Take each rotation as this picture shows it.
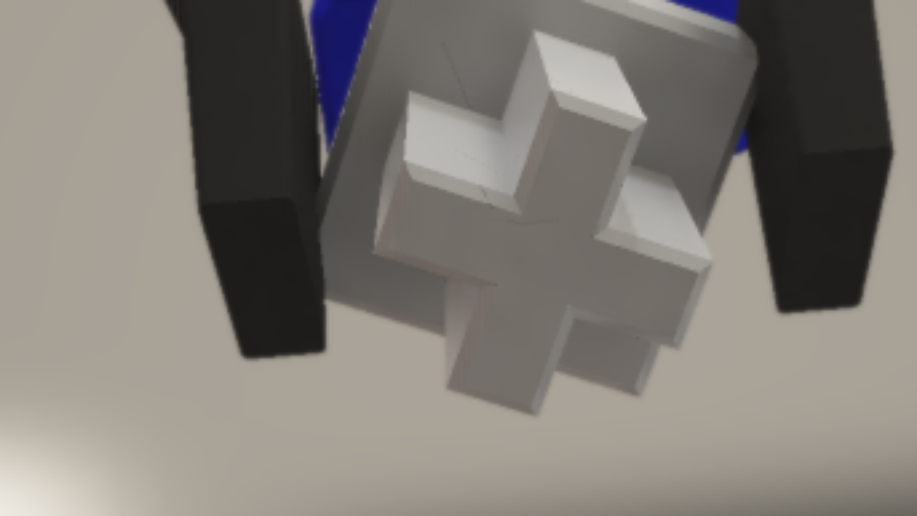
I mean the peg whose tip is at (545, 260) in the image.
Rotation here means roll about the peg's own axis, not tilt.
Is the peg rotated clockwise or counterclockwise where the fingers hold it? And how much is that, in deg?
23° clockwise
